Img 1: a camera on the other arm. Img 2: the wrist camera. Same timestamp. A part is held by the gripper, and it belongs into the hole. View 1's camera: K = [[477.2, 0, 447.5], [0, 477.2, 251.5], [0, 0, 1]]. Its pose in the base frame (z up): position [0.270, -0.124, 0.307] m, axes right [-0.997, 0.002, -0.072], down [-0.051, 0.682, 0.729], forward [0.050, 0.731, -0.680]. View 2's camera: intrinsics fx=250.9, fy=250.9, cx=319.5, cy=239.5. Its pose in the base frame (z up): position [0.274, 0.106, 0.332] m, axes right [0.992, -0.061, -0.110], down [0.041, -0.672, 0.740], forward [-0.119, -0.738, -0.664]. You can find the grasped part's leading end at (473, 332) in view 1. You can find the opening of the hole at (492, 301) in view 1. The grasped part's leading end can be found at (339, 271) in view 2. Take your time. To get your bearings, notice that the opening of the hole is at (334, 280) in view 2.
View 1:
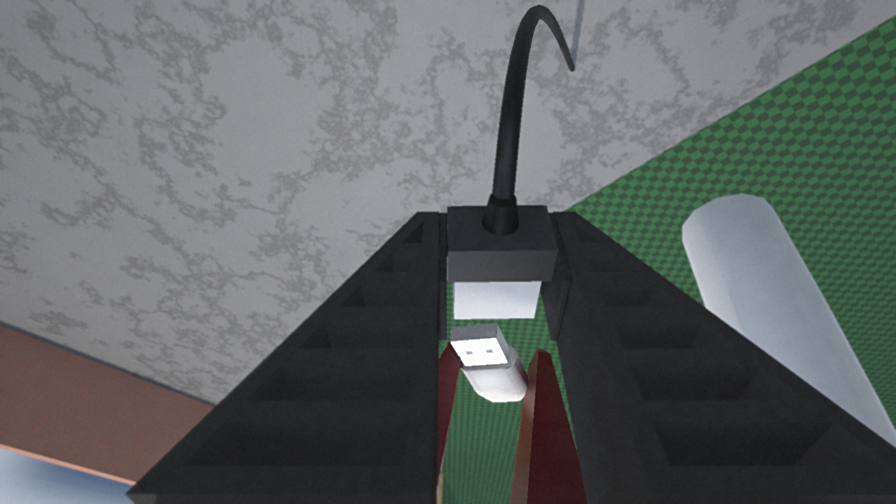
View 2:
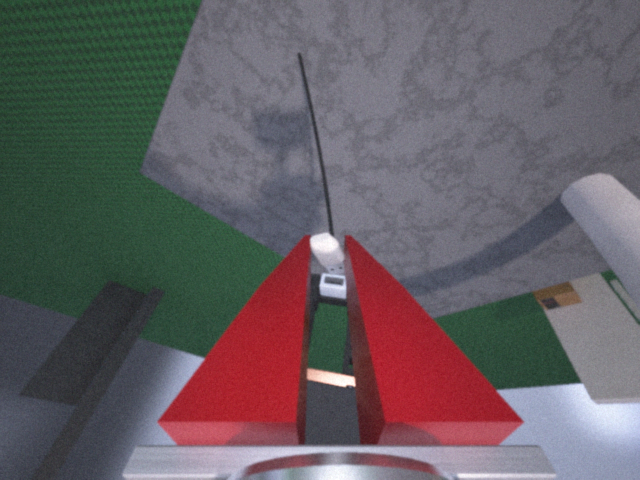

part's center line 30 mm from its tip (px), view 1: (504, 389)
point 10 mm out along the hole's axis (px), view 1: (489, 328)
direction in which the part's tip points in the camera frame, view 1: [-0.34, -0.66, -0.67]
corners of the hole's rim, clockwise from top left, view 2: (325, 276), (343, 278), (342, 285), (324, 282)
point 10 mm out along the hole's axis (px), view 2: (333, 272)
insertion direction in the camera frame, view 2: [0.07, 0.64, 0.76]
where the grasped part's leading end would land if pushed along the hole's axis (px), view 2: (339, 281)
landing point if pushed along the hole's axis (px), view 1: (475, 300)
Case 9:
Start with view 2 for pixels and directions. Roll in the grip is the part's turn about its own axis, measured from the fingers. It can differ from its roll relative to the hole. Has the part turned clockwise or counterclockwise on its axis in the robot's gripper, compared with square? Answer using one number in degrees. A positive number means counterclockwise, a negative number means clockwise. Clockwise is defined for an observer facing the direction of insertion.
-4
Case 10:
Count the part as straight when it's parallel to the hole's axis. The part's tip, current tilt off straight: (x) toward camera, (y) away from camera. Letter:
x
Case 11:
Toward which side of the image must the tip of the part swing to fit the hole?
Left
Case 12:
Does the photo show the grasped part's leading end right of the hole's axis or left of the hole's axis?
right
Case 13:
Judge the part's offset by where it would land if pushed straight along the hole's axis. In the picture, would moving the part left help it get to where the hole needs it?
Yes
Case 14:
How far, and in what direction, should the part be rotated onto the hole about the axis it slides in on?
8 degrees clockwise
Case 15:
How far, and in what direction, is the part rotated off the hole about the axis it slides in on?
8 degrees counterclockwise
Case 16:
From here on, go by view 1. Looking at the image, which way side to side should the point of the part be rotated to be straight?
Right
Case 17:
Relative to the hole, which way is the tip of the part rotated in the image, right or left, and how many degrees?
Left, 20 degrees
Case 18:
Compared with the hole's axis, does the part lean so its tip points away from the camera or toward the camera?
toward
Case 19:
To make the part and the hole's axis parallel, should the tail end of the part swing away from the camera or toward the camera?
toward
